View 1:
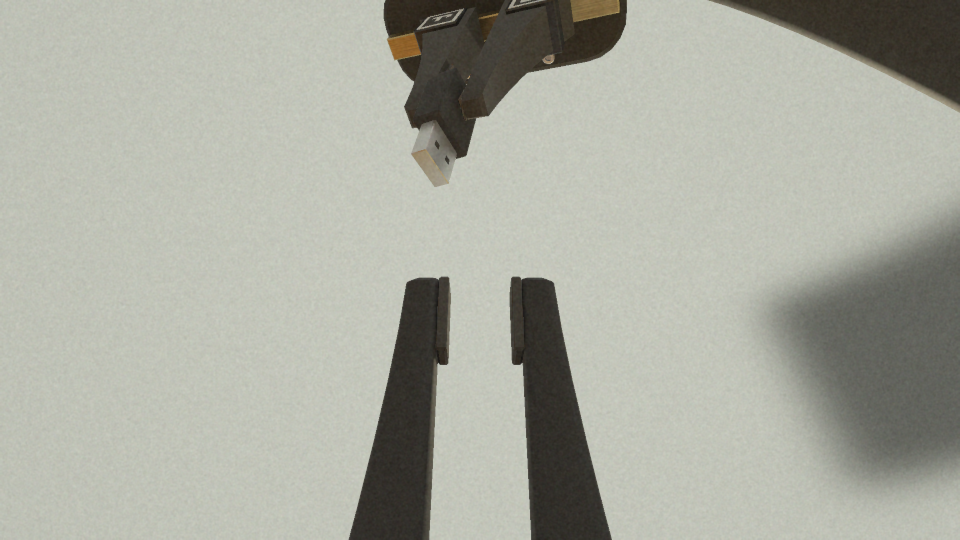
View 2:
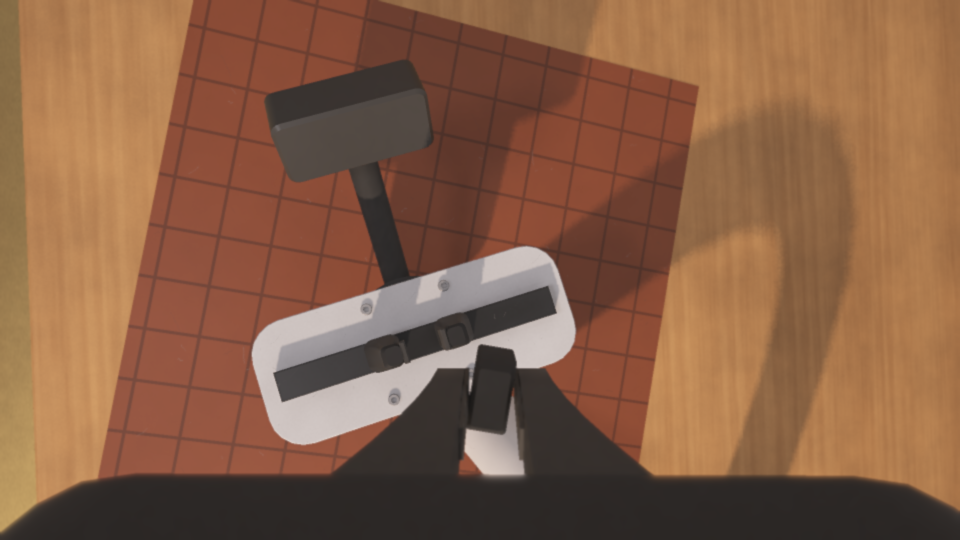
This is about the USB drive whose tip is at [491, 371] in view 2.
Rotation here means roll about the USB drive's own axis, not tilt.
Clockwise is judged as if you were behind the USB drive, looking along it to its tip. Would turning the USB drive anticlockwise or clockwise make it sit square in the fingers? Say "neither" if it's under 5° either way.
anticlockwise

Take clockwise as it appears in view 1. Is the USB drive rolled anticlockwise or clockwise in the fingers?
anticlockwise

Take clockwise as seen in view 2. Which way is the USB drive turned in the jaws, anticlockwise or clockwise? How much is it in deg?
9° clockwise

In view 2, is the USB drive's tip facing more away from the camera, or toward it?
away
